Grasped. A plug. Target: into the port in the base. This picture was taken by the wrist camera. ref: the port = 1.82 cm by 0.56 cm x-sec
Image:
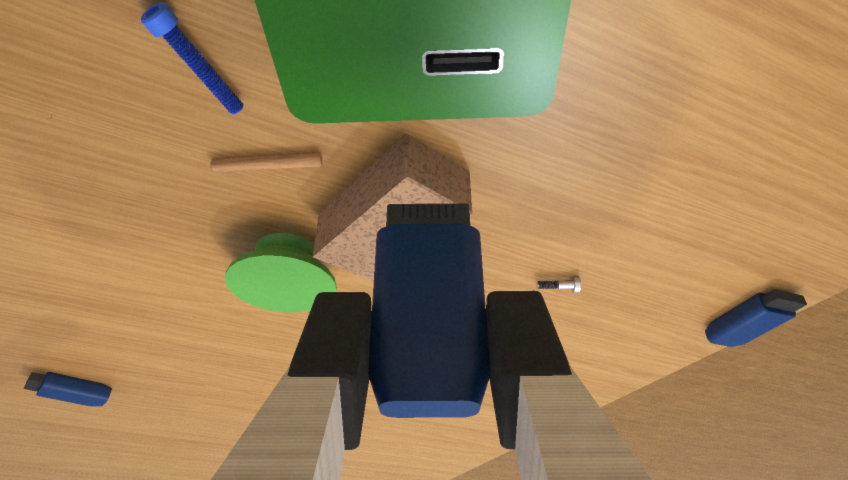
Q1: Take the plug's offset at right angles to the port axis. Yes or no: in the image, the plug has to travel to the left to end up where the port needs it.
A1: No
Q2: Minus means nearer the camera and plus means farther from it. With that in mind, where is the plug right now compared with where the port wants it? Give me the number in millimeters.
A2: +9.5 mm
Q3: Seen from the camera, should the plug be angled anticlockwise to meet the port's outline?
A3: Yes
